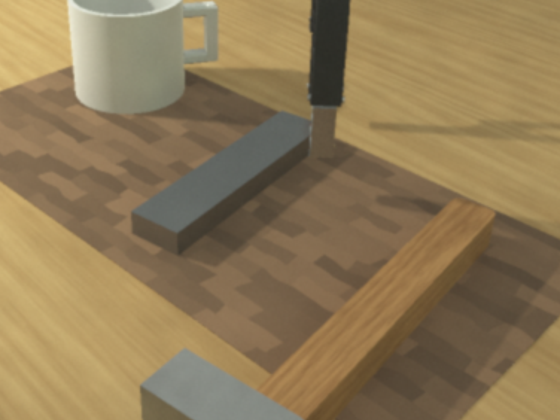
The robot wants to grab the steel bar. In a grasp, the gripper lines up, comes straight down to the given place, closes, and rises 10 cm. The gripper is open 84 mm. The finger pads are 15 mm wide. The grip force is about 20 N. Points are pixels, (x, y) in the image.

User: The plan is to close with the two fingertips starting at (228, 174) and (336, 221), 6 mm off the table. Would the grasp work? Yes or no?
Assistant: No
